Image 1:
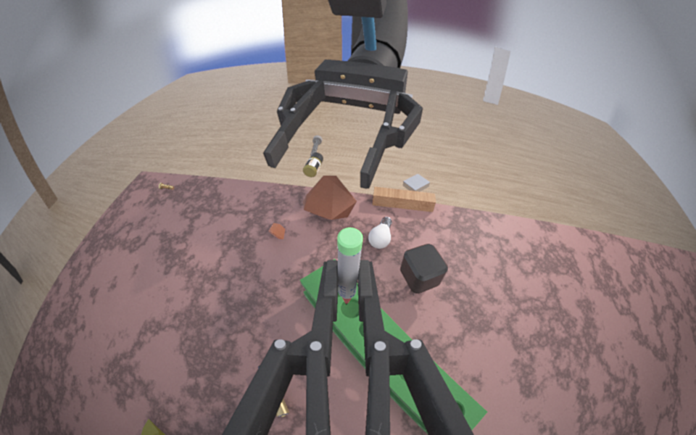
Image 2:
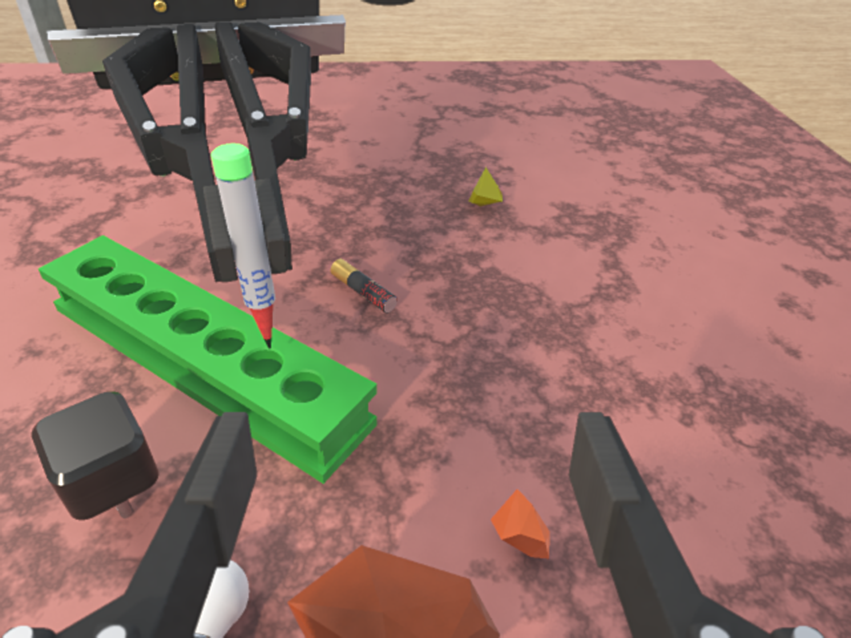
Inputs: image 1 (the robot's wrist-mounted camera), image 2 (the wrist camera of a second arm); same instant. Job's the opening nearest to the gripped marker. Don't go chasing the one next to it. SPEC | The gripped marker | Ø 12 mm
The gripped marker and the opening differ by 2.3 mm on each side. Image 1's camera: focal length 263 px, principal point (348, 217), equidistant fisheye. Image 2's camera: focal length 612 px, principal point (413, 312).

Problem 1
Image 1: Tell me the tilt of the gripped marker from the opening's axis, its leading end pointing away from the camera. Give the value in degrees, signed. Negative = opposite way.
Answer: 4

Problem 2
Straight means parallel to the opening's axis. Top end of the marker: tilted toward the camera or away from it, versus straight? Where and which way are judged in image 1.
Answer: Toward

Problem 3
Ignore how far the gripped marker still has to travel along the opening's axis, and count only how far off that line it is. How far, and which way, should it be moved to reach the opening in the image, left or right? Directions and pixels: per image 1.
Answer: 4 mm right

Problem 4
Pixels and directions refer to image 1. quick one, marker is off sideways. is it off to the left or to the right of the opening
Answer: to the left

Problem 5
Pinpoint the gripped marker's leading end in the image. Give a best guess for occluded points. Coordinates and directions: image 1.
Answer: (346, 304)

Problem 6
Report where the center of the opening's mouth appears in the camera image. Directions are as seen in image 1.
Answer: (351, 307)

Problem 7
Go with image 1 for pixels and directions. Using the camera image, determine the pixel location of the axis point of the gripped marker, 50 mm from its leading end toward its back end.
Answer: (348, 273)

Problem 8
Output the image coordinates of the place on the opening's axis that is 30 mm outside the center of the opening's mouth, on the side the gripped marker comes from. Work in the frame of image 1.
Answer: (351, 289)

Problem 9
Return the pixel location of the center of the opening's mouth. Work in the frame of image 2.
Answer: (262, 362)

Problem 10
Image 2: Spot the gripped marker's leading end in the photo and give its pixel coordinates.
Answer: (269, 347)

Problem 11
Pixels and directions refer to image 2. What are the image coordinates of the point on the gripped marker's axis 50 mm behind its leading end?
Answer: (248, 245)

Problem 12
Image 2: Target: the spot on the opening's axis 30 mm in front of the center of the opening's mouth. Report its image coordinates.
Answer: (253, 308)

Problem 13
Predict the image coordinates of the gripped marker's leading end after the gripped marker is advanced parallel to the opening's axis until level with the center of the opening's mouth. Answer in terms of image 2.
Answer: (271, 359)

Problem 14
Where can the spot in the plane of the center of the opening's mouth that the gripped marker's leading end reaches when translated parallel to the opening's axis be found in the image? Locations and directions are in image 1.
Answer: (346, 308)
